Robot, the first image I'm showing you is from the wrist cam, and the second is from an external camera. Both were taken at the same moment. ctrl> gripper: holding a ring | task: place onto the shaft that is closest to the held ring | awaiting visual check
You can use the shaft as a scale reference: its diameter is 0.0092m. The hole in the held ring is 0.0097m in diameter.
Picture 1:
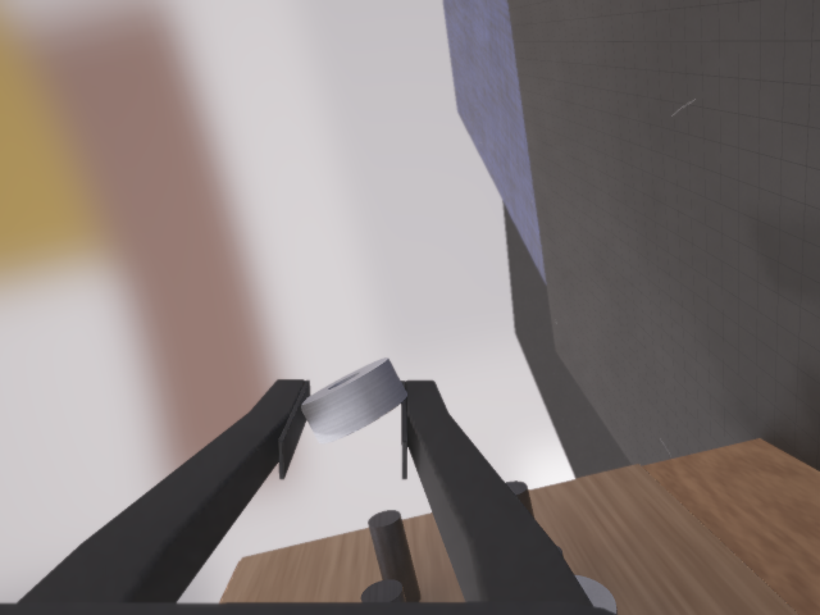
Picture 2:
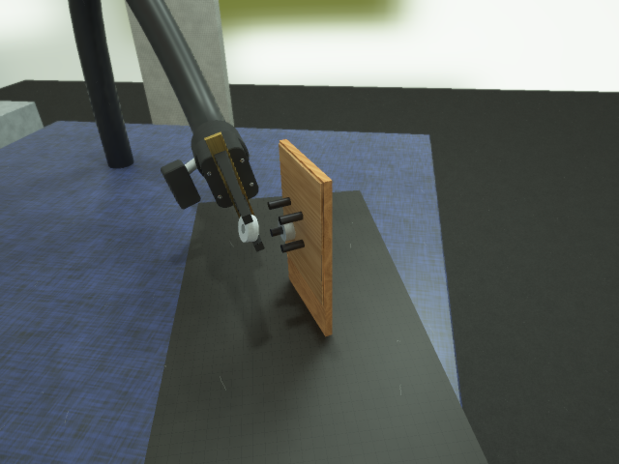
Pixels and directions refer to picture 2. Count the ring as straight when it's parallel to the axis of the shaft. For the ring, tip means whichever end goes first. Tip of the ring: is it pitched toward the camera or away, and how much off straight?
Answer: Away, 12°
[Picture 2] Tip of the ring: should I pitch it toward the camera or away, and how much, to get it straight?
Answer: Toward, 12°
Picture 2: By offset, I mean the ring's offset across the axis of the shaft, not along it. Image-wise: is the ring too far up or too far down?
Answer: Too far down
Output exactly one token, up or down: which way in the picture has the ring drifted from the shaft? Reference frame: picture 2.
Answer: down
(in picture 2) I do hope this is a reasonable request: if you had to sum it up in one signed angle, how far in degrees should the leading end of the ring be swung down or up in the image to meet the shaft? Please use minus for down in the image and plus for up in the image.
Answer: +9°
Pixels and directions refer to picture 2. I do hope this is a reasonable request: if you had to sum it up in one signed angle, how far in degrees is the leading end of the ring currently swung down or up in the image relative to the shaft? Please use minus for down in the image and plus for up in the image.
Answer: -9°
